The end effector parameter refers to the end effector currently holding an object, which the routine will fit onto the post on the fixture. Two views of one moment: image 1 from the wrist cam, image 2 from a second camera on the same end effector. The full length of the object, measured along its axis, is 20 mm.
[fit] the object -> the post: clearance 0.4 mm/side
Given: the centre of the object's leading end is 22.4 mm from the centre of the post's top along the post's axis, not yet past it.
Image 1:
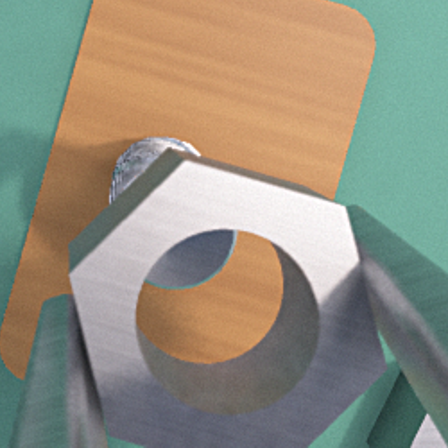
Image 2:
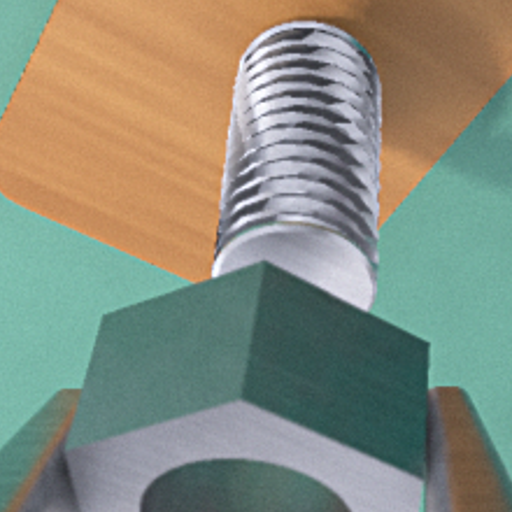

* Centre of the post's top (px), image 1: (174, 227)
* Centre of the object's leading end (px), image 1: (203, 283)
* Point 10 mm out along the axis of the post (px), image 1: (178, 239)
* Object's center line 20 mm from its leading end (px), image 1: (226, 320)
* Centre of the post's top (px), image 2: (294, 289)
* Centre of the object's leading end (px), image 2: (269, 388)
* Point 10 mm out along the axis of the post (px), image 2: (291, 342)
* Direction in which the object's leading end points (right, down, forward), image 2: [0.04, -0.80, 0.60]
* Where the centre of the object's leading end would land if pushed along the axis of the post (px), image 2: (279, 263)
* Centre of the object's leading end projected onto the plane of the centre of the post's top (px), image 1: (191, 250)
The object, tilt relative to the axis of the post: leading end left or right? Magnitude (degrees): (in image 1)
Left, 3°
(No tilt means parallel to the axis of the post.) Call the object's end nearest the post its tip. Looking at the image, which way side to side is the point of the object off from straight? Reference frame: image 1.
Left
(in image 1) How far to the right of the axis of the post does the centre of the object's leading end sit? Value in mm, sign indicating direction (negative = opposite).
3.1
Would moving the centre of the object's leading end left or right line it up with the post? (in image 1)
Left
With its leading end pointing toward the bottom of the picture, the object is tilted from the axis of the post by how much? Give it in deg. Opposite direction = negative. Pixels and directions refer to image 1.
1
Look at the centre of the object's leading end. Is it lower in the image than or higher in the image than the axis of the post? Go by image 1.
Lower
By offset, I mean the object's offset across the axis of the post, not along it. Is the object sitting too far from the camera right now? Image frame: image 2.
No
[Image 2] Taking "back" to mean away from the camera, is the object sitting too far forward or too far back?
too far forward
